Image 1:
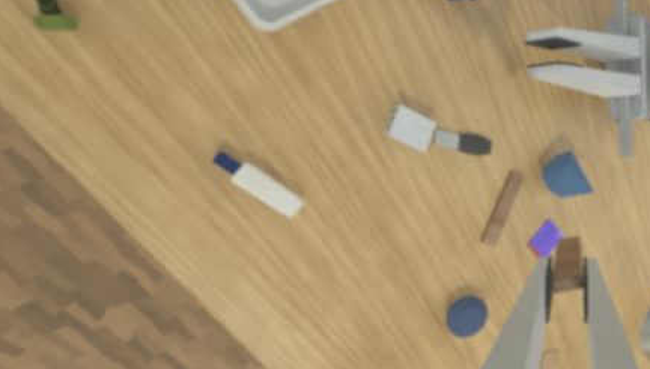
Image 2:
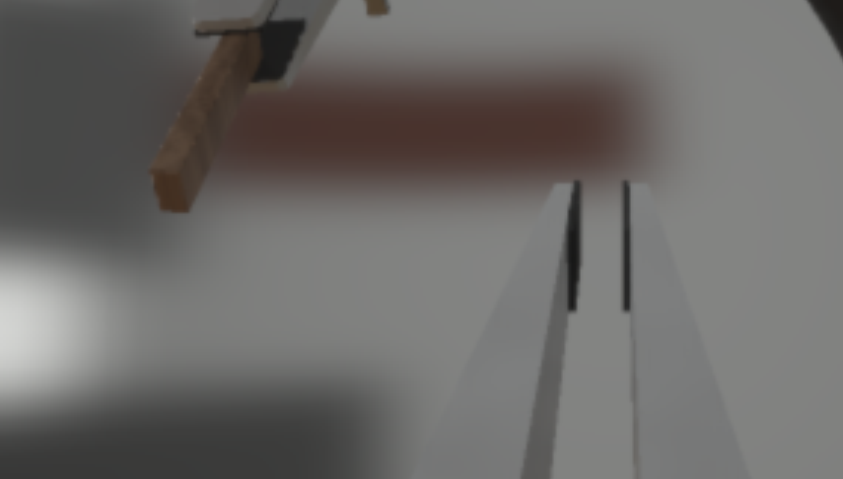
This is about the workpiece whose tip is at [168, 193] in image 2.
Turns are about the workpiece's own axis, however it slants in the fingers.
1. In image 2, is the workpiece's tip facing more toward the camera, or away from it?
toward
